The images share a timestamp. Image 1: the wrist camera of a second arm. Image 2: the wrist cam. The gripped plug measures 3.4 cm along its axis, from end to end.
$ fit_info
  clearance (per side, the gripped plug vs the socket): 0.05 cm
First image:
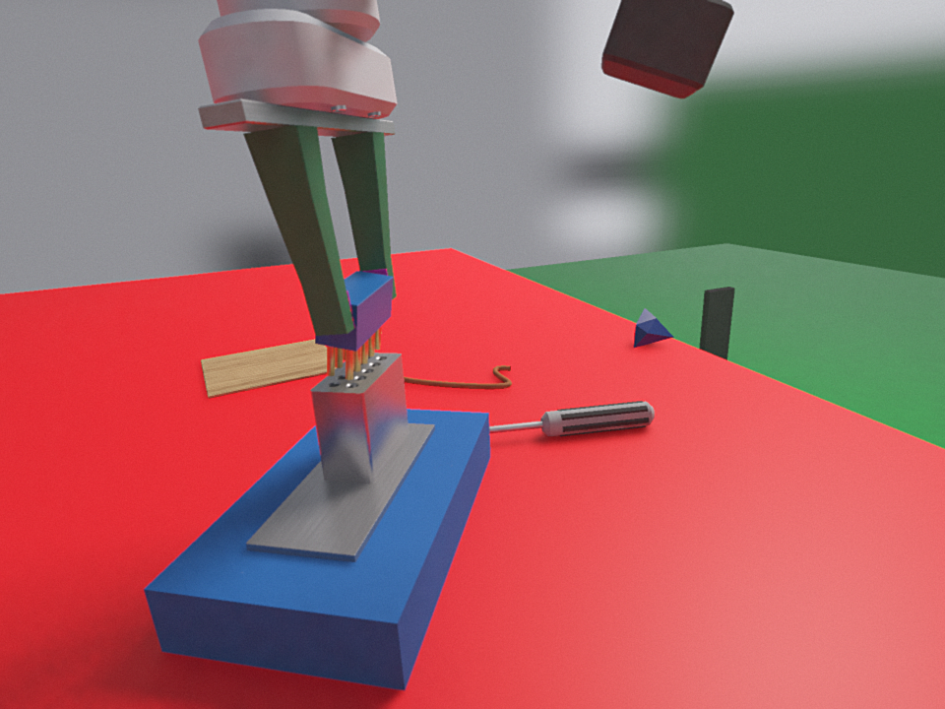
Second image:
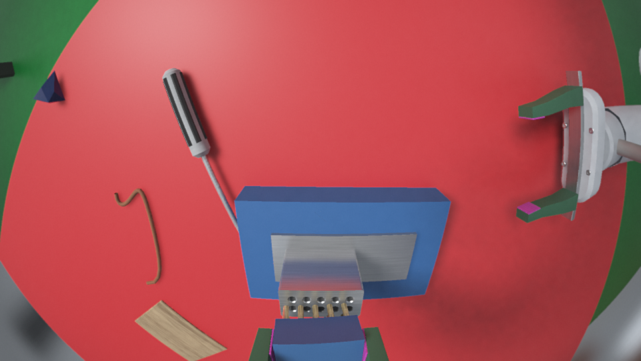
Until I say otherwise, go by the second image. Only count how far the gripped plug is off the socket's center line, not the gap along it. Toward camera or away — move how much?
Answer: 3 mm toward the camera.

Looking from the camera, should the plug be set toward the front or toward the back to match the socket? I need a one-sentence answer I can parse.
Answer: It should be set toward the front.

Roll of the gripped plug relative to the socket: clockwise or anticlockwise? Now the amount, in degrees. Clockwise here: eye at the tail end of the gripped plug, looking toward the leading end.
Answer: Anticlockwise, 1°

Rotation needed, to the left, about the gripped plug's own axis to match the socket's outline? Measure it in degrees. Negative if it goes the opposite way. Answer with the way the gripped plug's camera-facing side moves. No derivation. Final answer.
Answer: -1

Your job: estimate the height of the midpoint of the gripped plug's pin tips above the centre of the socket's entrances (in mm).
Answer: 3 mm

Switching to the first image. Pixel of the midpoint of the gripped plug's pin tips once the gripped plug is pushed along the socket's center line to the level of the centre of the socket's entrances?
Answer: (356,367)

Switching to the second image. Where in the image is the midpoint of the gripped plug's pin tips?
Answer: (315,312)

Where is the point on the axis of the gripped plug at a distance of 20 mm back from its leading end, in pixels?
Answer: (317,336)

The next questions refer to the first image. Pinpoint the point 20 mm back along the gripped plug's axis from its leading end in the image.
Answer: (356,317)

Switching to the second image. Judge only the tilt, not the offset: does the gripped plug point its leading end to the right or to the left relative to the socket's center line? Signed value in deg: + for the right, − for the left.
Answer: -3

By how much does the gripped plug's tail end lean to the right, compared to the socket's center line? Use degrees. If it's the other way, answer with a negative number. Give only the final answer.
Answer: 3

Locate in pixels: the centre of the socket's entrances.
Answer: (320,304)

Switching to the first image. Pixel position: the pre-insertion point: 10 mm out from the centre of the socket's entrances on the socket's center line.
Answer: (356,348)

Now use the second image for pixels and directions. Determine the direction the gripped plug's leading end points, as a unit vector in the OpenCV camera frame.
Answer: [-0.07, -0.18, 0.98]

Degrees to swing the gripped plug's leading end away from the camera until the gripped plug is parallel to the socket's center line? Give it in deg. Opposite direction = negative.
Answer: -10

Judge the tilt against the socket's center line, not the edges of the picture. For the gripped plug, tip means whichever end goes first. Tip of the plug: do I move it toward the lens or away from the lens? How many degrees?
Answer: Toward the lens, 10°

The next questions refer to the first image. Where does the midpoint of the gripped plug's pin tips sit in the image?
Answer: (355,360)

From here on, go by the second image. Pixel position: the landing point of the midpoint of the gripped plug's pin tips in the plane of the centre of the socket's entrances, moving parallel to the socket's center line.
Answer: (315,307)

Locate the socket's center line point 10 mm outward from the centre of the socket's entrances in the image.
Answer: (321,318)

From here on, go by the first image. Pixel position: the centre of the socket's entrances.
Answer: (359,370)
